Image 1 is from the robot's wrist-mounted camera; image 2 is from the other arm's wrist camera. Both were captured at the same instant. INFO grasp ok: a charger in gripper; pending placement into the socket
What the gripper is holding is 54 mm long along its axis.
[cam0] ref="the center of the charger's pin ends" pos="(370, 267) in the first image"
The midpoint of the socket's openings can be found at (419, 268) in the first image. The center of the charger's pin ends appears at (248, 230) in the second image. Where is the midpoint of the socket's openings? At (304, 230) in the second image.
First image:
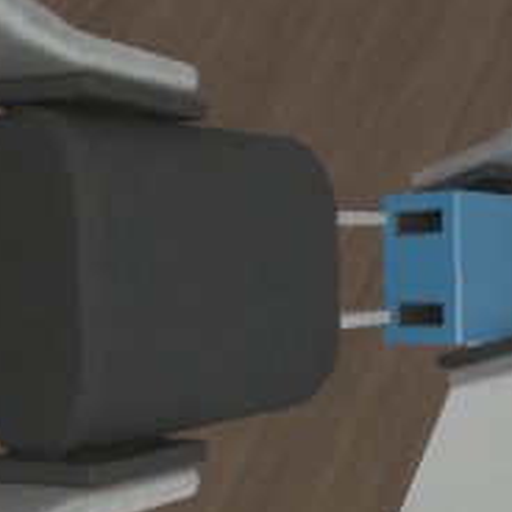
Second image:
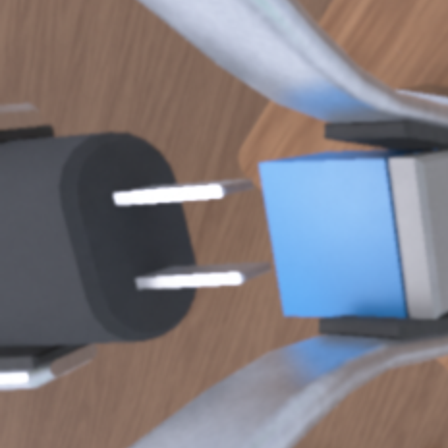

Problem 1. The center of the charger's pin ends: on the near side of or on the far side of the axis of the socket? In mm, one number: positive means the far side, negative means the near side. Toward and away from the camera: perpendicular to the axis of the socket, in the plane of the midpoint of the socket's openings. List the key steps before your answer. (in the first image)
The first image: tip at (370, 267), socket at (419, 268)
The second image: tip at (248, 230), socket at (304, 230)
Let g be the gap along the axis, d the offset away from the first image's camera, and s the offset downward in the first image
s ≈ 0.0 mm
In the first image it looks 6.4 mm out along the axis: 0.6 g + 0.8 d = 6.4
In the second image it looks 7.2 mm out along the axis: 0.76 g - 0.63 d - 0.16 s = 7.2
Solving: g = 9.9 mm, d = 0.6 mm
=> 0.6

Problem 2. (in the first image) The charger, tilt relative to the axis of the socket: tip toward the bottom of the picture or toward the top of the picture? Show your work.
Tip at (370, 267)
50 mm back along its center line: (49, 283)
If it were straight, that would be at (27, 263)
The difference has a component of 19.6 px toward the bottom of the picture
At about 10.88 px/mm, that's 19.6 / 10.88 = 1.8 mm
Its tail end leans asin(1.8 / 50) = 2° that way, so its tip points toward the top of the picture
=> Up

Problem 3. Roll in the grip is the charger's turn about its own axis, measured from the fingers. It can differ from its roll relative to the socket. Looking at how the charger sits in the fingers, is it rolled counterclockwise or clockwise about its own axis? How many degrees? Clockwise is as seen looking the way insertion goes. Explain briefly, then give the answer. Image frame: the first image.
Across its tip, its midline runs from (368, 213) to (371, 321)
Square in the fingers, that would run from (368, 213) to (371, 321)
So it's rolled about 0°
=> 0°

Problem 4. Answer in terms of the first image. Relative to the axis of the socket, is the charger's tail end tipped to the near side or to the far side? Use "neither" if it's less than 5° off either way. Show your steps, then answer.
If it were straight, the charger would be seen about 39° from end-on
It's seen about 36° from end-on
Its tail end leans 39 - 36 = 3° to the near side, so its tip points to the far side
=> neither
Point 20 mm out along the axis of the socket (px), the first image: (321, 266)
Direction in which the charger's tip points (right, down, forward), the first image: [0.49, -0.04, 0.87]
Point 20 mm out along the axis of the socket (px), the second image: (188, 231)
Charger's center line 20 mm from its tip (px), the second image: (131, 237)
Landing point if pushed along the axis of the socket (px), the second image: (307, 229)
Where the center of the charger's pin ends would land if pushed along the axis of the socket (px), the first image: (415, 268)

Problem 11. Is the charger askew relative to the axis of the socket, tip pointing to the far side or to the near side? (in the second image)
Far side

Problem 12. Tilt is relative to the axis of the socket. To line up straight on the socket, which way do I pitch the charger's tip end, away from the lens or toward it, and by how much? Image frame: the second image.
Toward the lens, 3°
